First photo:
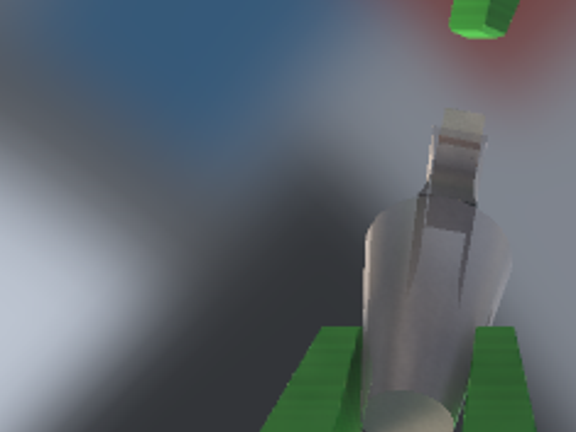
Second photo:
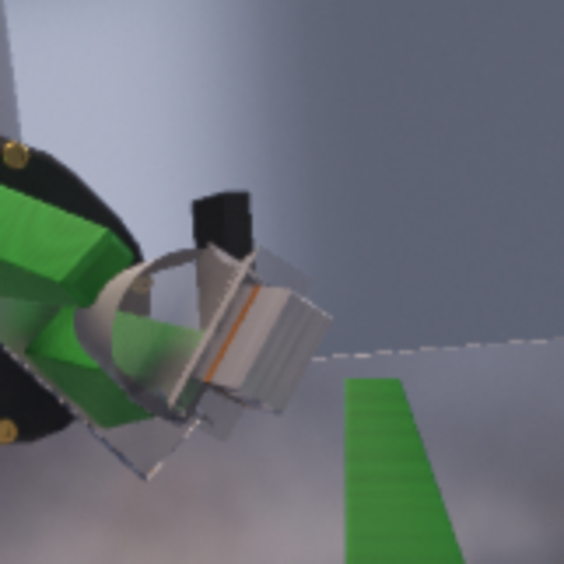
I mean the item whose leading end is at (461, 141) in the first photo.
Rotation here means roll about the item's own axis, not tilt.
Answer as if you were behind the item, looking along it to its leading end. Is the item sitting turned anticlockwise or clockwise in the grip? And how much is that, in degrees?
13° clockwise

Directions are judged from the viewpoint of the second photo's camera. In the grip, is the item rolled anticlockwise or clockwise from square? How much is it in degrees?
13° anticlockwise

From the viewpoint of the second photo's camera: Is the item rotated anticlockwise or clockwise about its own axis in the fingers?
anticlockwise
